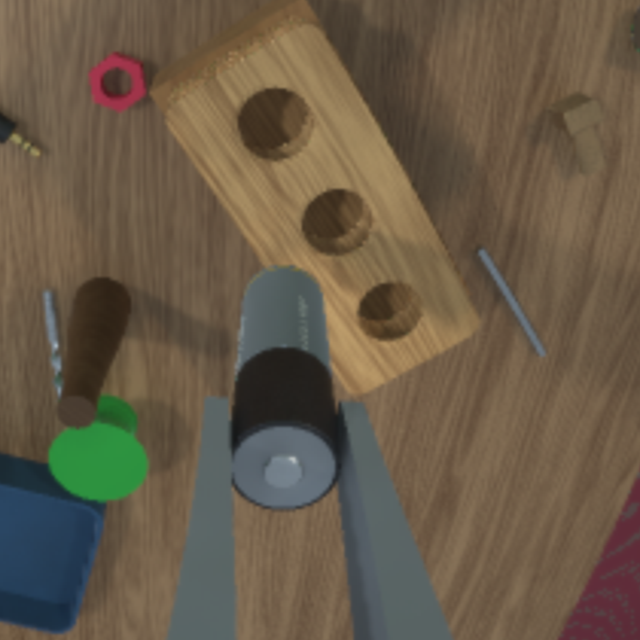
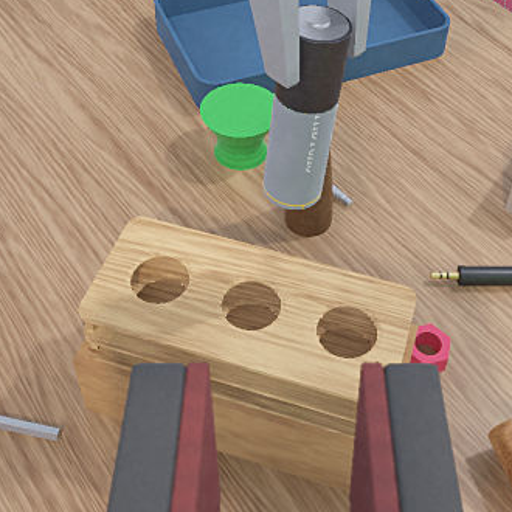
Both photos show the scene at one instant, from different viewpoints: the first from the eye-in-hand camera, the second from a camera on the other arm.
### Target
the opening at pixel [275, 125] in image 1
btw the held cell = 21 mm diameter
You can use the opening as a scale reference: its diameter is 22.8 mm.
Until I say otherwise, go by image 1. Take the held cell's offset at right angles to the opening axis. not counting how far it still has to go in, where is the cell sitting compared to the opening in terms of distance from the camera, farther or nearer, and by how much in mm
farther, 33.9 mm
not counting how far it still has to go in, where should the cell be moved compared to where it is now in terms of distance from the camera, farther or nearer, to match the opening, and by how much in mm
nearer, 33.9 mm
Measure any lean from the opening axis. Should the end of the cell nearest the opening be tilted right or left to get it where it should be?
left
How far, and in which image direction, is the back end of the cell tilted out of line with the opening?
5° to the left
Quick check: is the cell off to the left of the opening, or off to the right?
It's off to the left.
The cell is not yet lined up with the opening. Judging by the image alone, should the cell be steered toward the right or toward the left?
Toward the right
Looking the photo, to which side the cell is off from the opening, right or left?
Left
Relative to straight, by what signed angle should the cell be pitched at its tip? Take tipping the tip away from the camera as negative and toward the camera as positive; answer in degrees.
+2°
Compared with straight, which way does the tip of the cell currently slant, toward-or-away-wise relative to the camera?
Away from the camera
